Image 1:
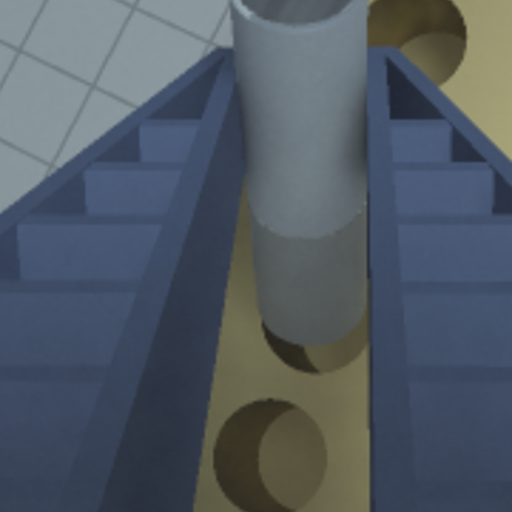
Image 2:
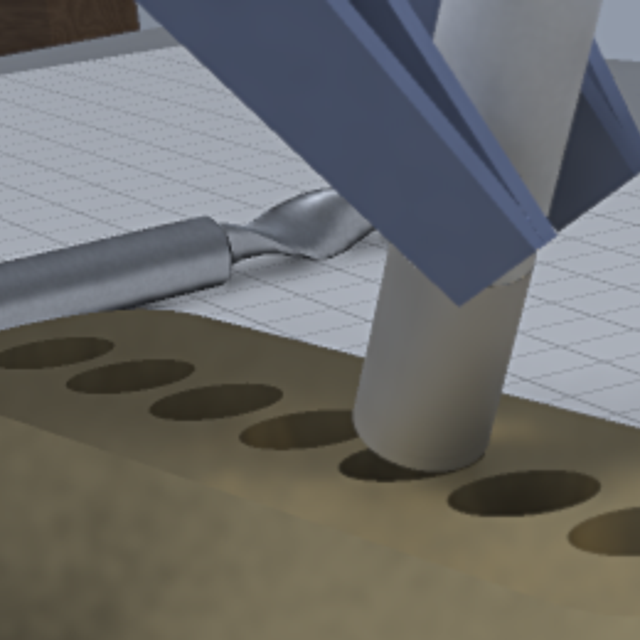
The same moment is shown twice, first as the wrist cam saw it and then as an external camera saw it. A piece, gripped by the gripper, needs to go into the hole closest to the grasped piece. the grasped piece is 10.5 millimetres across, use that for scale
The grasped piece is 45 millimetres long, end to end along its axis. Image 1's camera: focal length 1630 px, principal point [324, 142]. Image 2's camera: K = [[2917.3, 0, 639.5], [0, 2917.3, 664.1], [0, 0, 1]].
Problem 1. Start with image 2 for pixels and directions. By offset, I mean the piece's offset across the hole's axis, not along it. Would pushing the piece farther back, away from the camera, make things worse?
No
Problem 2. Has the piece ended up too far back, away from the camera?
No
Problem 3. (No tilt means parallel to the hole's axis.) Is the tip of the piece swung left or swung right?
It's swung left.
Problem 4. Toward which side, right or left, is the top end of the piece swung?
right
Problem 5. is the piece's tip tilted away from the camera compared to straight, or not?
yes
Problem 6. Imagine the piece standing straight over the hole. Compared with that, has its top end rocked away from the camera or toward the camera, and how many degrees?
Toward the camera, 25.1 degrees.
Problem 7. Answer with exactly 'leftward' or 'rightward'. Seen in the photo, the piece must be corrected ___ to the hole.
leftward
